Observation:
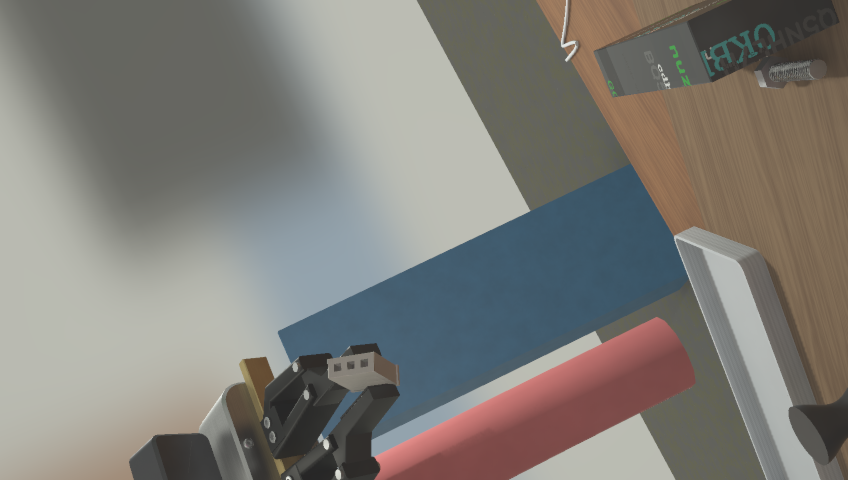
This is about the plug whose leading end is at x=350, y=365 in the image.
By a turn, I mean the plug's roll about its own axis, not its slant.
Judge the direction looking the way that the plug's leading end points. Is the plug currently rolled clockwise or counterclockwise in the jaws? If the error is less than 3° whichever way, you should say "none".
Counterclockwise
